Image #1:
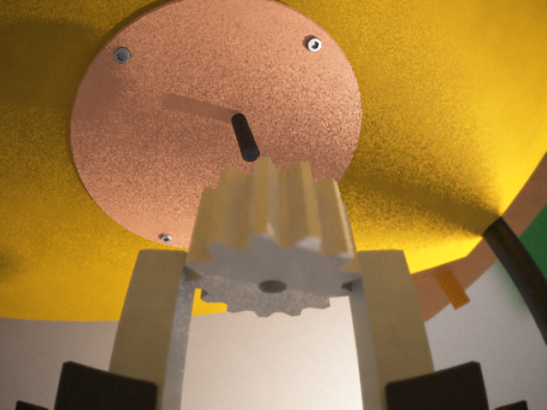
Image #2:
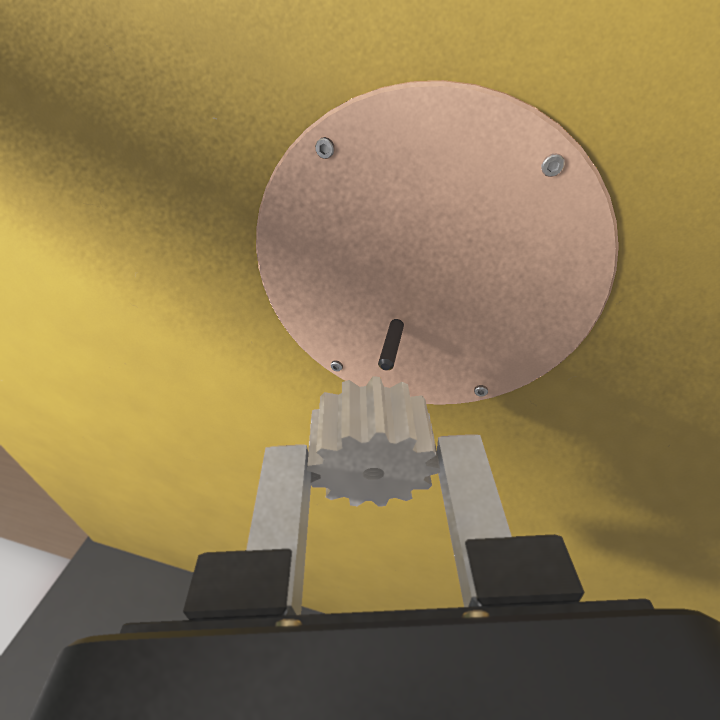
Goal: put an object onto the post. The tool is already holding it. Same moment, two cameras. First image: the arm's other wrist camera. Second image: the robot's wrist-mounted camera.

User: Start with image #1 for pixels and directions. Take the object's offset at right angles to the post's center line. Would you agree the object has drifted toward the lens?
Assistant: No

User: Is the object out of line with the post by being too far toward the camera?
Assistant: No

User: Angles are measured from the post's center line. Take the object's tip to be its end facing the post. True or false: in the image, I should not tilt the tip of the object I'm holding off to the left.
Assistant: False

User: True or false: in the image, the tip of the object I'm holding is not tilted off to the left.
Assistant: True

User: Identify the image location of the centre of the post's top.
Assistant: (251, 157)

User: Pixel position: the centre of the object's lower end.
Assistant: (272, 215)

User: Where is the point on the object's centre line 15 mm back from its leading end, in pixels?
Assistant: (272, 264)

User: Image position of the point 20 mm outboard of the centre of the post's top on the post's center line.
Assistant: (266, 198)

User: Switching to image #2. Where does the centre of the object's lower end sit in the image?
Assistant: (370, 418)

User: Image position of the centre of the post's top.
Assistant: (385, 367)

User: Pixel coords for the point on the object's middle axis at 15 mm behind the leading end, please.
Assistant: (372, 457)

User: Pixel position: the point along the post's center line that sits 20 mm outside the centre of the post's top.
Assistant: (374, 406)

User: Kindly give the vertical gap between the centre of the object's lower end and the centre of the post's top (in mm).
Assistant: 26 mm

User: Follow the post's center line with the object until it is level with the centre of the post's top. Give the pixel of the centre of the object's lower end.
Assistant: (385, 365)

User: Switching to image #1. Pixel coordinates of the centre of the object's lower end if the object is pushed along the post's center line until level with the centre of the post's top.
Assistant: (251, 159)

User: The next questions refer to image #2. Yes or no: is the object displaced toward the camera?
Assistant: Yes

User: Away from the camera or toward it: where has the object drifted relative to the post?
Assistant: Toward it
